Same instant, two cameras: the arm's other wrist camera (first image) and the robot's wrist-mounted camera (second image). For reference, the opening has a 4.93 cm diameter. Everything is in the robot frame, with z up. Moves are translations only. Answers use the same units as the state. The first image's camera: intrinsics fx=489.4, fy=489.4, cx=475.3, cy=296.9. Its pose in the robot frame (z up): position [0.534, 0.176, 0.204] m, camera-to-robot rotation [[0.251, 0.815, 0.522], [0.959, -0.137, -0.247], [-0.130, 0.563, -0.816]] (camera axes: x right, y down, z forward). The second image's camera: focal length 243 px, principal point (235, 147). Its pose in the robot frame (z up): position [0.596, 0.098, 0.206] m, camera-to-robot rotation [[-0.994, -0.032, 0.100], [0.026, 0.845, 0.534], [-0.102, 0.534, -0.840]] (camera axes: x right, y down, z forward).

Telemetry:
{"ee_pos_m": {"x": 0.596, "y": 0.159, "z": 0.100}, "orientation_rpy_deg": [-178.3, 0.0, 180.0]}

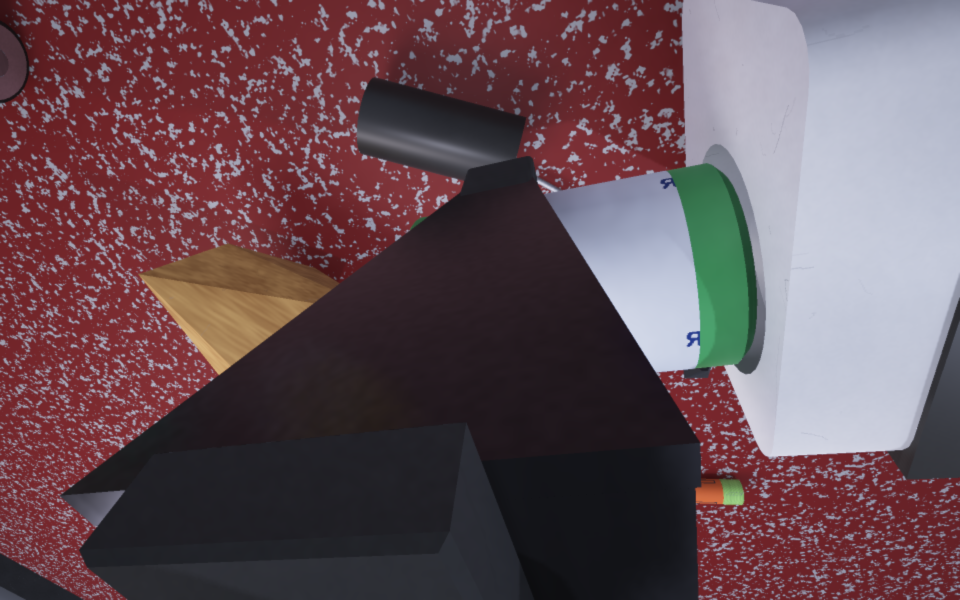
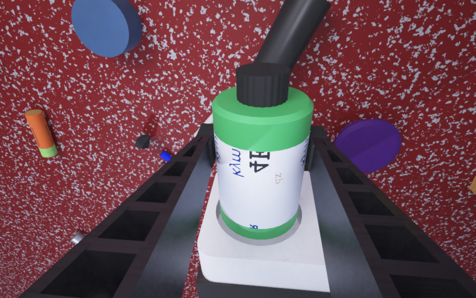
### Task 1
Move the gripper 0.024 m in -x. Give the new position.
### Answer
{"x": 0.572, "y": 0.159, "z": 0.100}
